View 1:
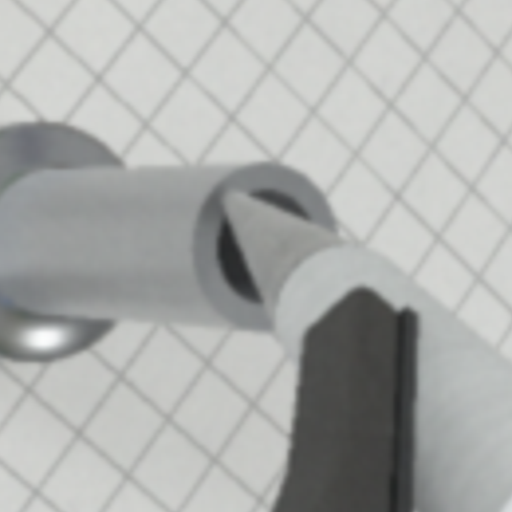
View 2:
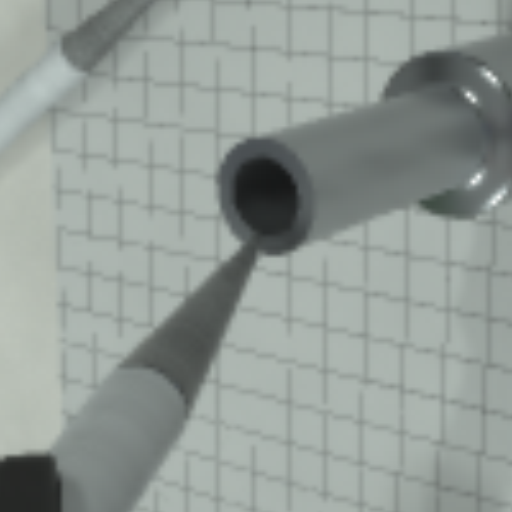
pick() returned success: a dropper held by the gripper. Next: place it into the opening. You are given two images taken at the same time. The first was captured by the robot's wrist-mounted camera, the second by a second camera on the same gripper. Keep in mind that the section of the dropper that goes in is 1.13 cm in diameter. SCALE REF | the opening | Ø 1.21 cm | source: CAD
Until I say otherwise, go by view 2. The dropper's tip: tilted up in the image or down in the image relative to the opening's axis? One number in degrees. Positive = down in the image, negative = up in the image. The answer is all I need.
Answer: -15

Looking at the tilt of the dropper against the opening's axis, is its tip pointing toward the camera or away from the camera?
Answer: away

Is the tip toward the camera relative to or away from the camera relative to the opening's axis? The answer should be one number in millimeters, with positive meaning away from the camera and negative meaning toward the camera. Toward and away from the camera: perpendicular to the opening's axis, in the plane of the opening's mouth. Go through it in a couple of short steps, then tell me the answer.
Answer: View 2: tip at (257, 240), opening at (265, 196)
View 1: tip at (233, 201), opening at (267, 247)
Let g be the gap along the axis, d the offset away from view 2's camera, and s the offset downward in view 2
s ≈ 5.7 mm
In view 2 it looks 3.1 mm out along the axis: 0.62 g + 0.79 d - 0.02 s = 3.1
In view 1 it looks -4.6 mm across the axis (down is positive): -0.97 d - 0.24 s = -4.6
Solving: g = 0.9 mm, d = 3.3 mm
Final answer: 3.3
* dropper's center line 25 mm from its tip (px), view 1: (280, 249)
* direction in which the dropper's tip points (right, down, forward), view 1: [-0.27, -0.11, 0.96]
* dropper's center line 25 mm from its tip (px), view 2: (208, 312)
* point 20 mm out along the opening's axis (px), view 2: (180, 225)
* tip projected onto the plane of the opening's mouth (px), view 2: (261, 238)
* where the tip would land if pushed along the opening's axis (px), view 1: (229, 201)
